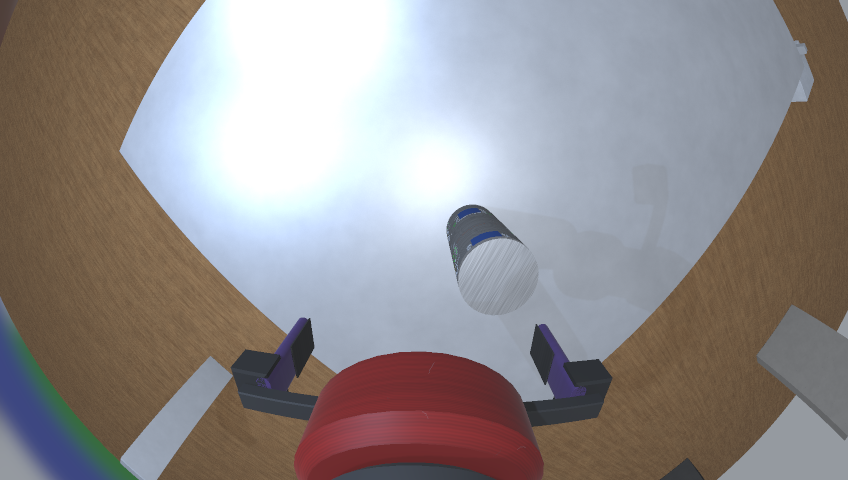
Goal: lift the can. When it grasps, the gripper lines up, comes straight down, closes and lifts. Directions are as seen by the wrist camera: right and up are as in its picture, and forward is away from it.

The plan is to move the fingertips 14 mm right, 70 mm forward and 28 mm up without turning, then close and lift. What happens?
A finger hits the can on the way in.

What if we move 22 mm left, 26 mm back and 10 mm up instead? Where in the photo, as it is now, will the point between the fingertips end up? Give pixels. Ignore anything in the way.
(365, 335)

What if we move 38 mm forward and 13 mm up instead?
(423, 298)

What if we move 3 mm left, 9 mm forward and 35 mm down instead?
(416, 396)

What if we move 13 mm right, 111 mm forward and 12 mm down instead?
(439, 312)
